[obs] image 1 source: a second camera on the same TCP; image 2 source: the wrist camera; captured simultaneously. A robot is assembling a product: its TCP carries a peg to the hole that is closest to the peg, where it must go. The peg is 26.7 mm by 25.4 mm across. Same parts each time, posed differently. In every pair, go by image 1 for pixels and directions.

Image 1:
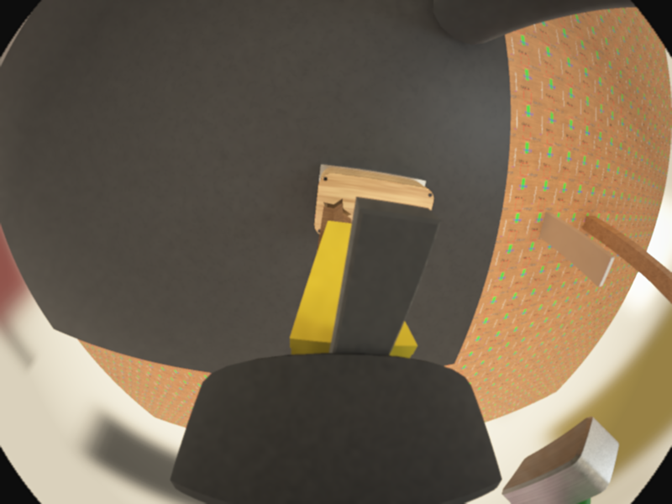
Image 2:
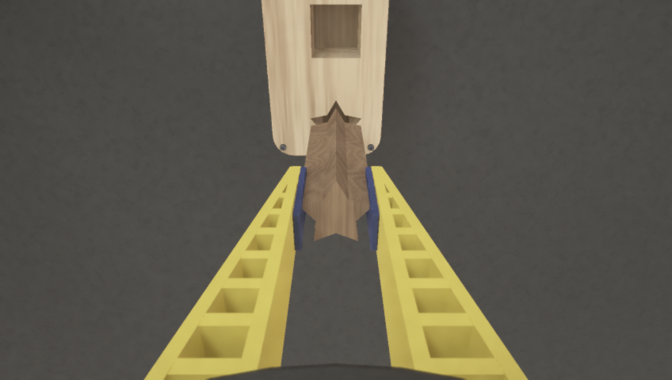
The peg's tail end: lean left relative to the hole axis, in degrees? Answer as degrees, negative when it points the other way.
0
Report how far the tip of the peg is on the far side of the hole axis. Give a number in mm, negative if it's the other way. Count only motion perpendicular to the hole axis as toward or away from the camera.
0
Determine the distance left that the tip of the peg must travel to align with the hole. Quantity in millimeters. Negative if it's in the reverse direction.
0
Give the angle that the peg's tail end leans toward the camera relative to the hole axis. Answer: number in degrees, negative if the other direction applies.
0
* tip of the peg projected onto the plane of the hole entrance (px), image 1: (335, 212)

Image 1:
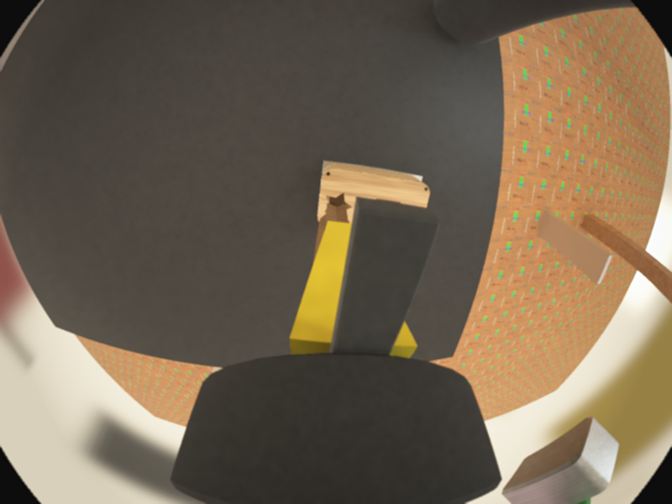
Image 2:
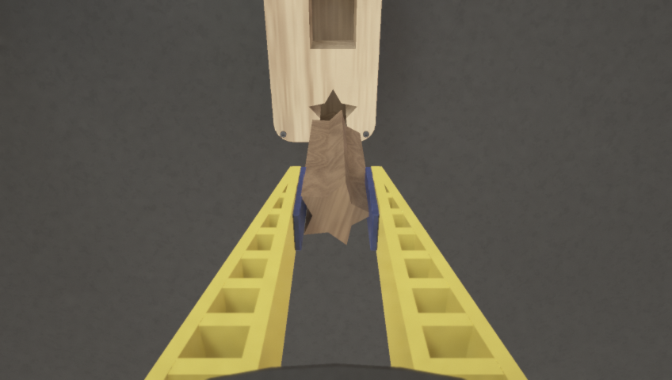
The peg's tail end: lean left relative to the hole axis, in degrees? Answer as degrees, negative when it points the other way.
0
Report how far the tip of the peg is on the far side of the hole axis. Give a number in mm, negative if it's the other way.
0
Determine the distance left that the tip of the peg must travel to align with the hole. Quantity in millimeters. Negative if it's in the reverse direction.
-2
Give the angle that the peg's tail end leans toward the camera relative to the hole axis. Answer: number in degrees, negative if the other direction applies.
0
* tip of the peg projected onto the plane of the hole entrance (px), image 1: (335, 205)

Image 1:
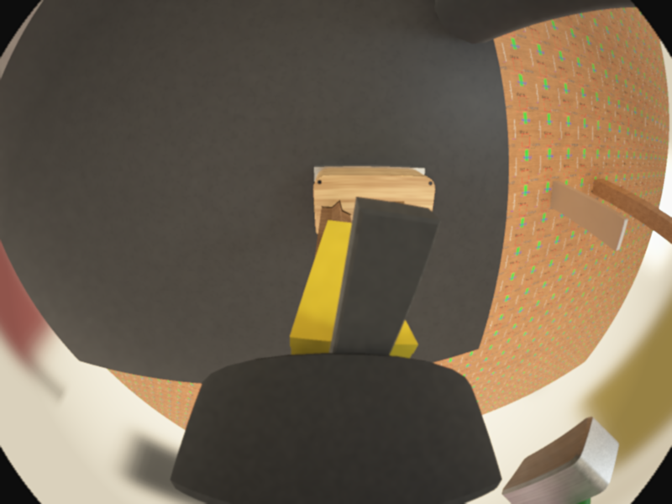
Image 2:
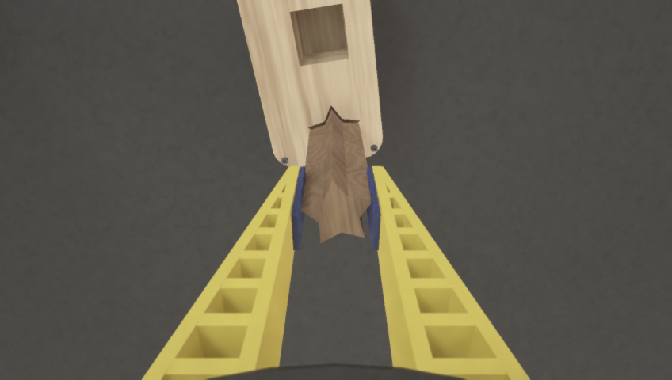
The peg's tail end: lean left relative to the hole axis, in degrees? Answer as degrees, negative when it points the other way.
0
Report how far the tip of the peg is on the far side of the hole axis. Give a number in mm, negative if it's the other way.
0
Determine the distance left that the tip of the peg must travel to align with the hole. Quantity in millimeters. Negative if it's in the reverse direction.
0
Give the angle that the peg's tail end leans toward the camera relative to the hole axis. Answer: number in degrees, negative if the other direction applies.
0
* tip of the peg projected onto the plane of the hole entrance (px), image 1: (334, 214)
